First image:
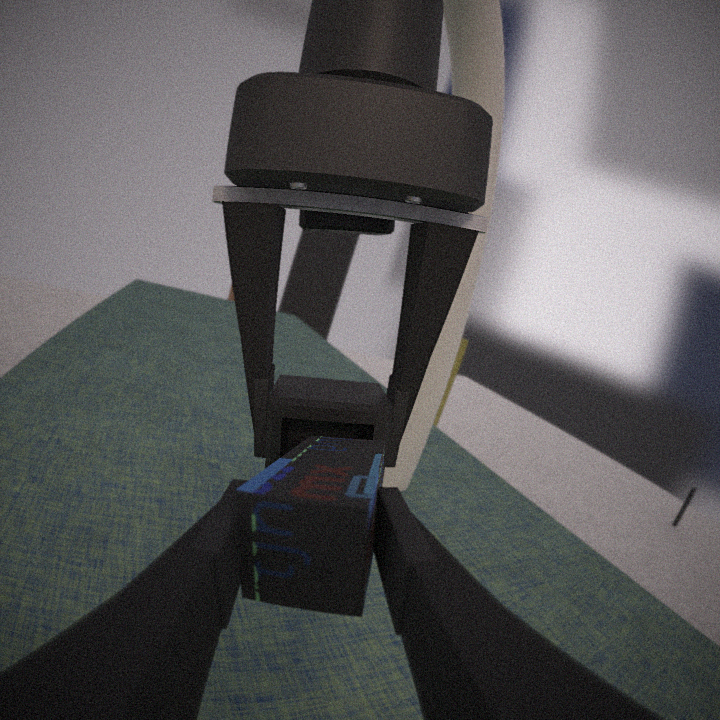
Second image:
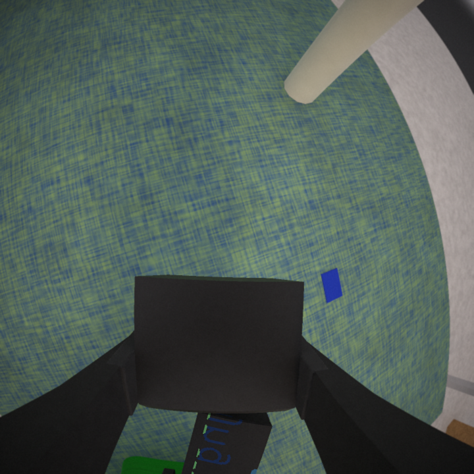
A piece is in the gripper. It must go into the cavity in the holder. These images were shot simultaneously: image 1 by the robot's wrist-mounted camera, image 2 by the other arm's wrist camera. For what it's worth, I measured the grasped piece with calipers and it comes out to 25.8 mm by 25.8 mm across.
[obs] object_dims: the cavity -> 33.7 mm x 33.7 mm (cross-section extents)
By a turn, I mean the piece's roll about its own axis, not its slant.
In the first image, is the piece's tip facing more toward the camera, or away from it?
Away

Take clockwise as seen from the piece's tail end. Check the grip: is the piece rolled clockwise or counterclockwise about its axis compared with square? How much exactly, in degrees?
Counterclockwise, 1°
